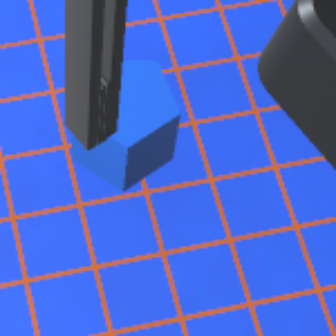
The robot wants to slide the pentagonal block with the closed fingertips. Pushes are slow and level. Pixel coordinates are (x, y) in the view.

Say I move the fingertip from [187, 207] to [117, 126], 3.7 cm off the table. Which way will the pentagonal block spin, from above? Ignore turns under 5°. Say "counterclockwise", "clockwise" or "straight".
clockwise
